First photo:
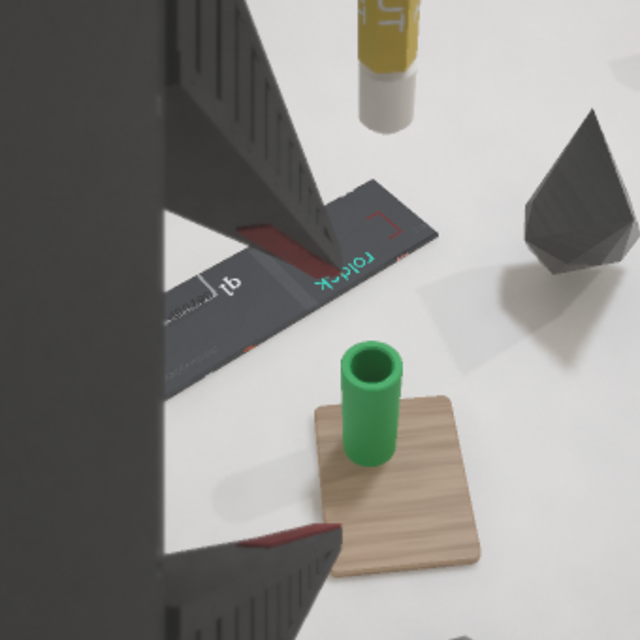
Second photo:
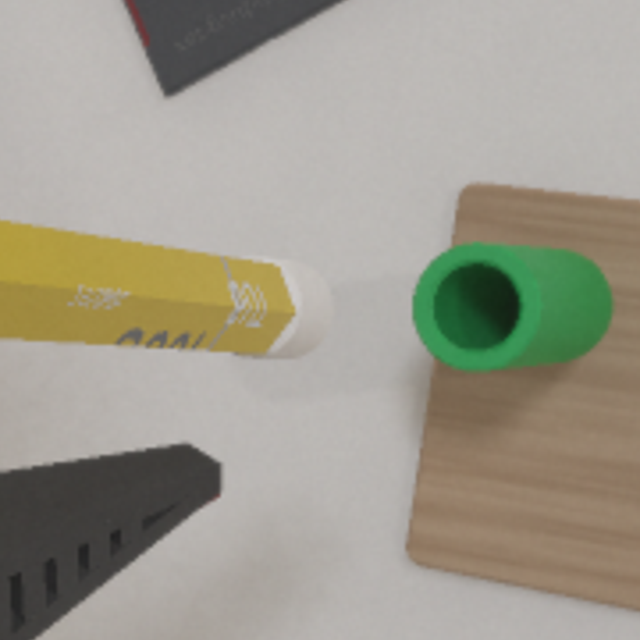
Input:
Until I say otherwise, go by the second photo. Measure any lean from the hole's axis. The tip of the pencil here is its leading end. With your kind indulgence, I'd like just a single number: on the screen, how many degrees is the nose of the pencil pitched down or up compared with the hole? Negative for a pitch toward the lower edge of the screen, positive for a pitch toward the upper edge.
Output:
-3°
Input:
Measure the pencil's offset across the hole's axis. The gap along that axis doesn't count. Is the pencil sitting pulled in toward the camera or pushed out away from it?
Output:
Pulled in toward the camera, 1.3 mm.
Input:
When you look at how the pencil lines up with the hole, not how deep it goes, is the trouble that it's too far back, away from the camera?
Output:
No
